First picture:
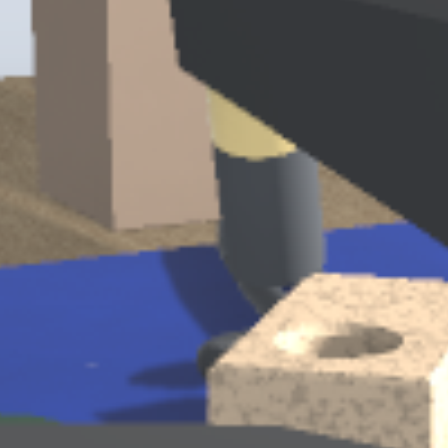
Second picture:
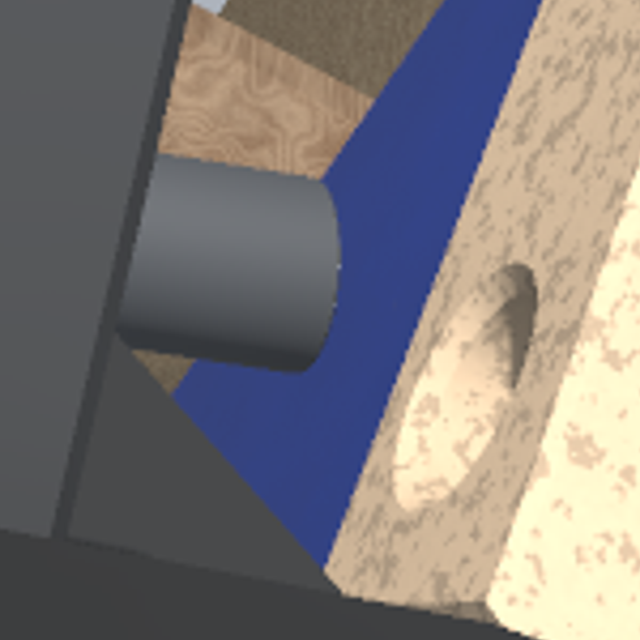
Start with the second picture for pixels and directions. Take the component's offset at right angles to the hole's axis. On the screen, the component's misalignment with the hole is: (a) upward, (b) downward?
(a) upward
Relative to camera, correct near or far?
Near
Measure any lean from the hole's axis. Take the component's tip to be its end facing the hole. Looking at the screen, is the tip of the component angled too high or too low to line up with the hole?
Too high
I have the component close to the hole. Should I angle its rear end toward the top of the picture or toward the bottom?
Top
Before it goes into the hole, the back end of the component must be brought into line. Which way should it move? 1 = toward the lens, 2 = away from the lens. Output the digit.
2
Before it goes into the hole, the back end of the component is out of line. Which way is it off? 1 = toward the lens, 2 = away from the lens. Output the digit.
1
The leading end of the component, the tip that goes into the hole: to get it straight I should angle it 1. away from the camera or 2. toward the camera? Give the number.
2
